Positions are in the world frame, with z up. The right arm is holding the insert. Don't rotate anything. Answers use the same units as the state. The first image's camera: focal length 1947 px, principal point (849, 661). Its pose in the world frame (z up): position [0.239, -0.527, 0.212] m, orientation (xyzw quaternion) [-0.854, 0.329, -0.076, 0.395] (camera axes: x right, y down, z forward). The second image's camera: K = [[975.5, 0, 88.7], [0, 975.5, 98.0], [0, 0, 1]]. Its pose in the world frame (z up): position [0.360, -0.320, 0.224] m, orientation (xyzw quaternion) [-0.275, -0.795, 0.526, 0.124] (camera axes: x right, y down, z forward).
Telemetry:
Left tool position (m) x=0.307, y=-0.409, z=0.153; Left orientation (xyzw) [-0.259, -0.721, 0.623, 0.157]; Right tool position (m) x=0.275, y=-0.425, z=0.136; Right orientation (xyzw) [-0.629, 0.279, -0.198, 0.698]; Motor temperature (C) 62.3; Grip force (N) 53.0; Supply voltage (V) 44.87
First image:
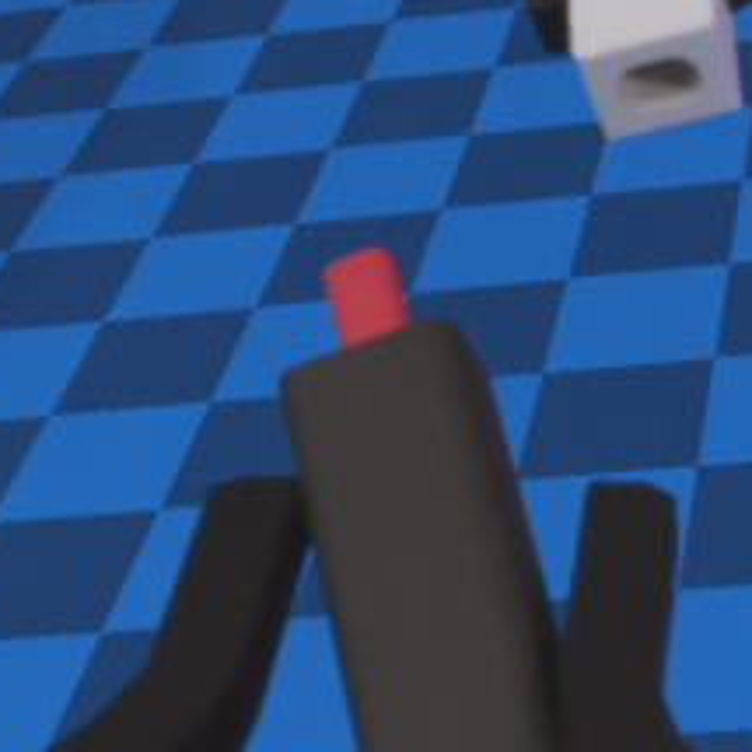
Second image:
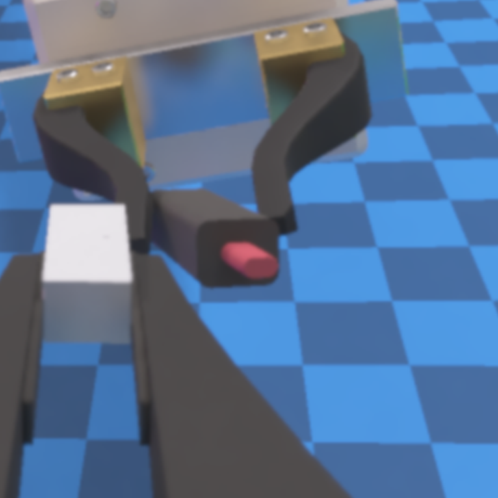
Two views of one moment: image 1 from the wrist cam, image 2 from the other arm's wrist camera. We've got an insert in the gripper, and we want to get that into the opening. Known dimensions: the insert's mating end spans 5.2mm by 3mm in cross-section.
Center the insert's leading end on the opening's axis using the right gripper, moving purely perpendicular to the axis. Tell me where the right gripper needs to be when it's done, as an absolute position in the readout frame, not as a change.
x=0.294, y=-0.440, z=0.145
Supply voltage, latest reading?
44.87 V
